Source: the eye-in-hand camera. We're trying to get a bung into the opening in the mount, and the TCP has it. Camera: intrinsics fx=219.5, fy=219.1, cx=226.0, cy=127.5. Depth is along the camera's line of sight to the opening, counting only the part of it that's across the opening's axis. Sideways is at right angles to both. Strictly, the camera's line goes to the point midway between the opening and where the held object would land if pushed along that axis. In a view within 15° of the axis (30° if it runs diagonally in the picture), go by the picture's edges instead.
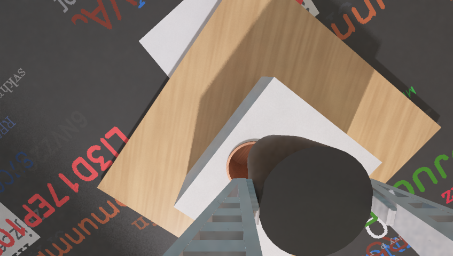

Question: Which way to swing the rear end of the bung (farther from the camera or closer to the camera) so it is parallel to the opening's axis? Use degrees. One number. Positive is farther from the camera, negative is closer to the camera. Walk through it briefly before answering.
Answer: Leading end at (273, 160)
30 mm back along its center line: (304, 191)
If it were straight, that would be at (295, 201)
The difference has a component of 5.6 px closer to the camera
At about 3.2 px/mm, that's 5.6 / 3.2 = 1.7 mm
Its rear end leans asin(1.7 / 30) = 3° that way, so its leading end points farther from the camera
Answer: 3
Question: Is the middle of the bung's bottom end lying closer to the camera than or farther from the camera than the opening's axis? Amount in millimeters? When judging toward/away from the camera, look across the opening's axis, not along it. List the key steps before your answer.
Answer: Leading end at (273, 160), opening at (254, 168)
Gap along the axis ≈ 27.9 mm
Pushed straight in, it lands at (262, 140)
Its miss has a component of 22.7 px closer to the camera
Scale that way ≈ 1.73 px/mm
Offset = 22.7 / 1.73 = 13.1 mm
Answer: 13.1 mm closer
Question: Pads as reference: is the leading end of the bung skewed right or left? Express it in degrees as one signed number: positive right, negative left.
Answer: -4
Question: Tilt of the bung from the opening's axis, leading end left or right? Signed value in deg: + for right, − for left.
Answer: -6
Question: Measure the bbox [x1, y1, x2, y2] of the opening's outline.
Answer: [228, 143, 279, 191]
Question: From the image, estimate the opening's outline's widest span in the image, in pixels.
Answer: 51
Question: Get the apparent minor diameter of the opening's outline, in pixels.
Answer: 47
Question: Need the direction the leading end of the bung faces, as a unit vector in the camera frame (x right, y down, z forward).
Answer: [-0.07, -0.14, 0.99]
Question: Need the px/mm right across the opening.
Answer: 1.8
